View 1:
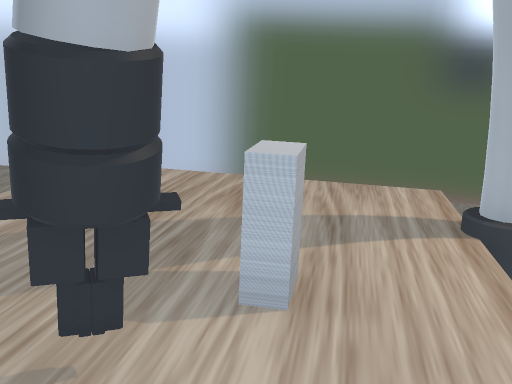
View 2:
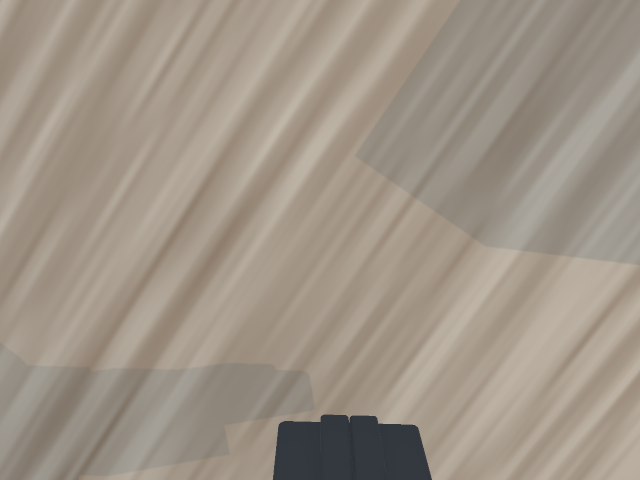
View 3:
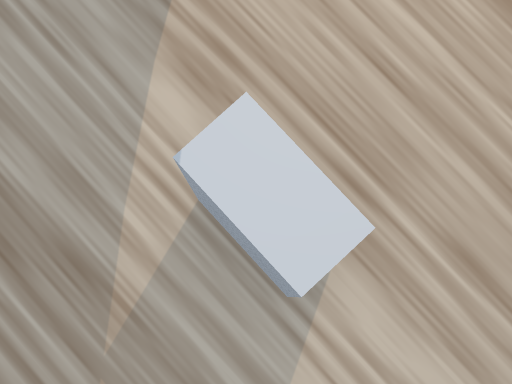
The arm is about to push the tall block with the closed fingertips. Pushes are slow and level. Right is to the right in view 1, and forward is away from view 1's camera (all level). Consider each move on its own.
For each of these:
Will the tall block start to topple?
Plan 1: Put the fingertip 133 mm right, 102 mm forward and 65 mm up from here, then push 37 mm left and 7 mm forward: Yes.
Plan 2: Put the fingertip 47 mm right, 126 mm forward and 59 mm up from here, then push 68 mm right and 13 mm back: Yes.
